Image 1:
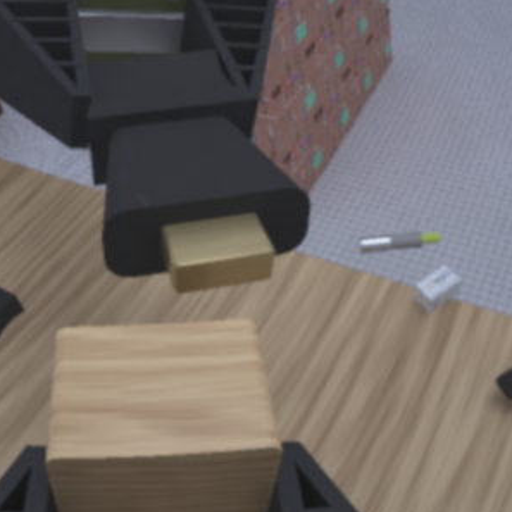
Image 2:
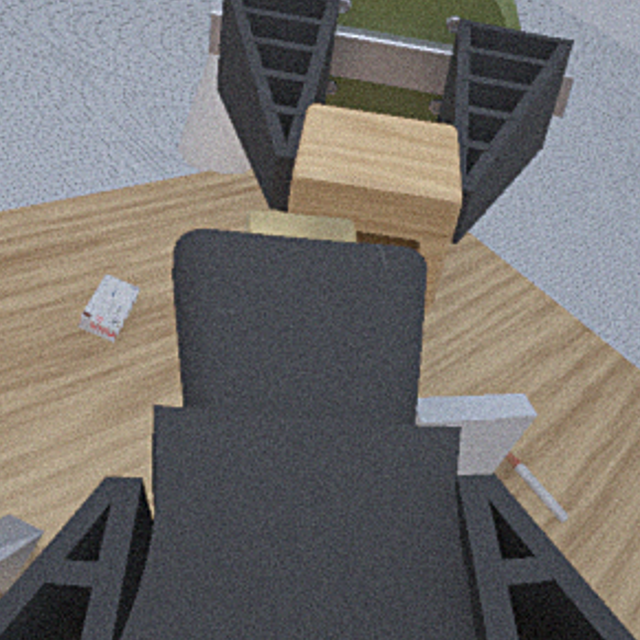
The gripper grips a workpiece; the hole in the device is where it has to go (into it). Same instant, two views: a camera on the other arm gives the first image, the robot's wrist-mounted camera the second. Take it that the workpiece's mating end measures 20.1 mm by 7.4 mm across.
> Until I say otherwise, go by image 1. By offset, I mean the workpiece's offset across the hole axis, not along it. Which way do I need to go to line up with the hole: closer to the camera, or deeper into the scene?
Deeper into the scene.
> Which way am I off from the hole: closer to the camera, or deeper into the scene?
Closer to the camera.
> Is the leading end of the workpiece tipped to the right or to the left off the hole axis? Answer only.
Right
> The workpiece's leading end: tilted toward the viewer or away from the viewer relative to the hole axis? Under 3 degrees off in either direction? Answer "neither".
neither
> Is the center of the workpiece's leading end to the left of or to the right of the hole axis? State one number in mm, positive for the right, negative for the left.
15.7
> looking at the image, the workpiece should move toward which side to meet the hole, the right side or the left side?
the left side
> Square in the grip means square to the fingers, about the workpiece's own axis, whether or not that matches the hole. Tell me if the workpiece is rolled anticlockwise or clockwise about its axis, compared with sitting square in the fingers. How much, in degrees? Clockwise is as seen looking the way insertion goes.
8 degrees clockwise
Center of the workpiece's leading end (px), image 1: (225, 273)
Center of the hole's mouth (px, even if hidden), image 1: (154, 379)
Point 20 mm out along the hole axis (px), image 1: (149, 305)
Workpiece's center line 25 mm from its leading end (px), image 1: (195, 200)
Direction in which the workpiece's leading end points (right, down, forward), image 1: [0.15, 0.51, -0.84]
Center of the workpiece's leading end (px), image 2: (298, 229)
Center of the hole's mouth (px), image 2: (368, 248)
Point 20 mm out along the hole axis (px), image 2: (362, 314)
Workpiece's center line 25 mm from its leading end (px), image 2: (299, 327)
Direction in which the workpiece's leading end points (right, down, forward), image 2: [0.03, -0.53, 0.85]
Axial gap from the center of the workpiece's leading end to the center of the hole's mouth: 14.2 mm
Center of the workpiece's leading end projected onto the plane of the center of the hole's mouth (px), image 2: (307, 185)
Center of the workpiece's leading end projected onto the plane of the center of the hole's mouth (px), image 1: (235, 327)
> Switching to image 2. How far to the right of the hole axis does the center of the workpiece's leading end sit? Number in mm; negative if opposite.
-14.0
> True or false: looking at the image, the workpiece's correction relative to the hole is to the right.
True
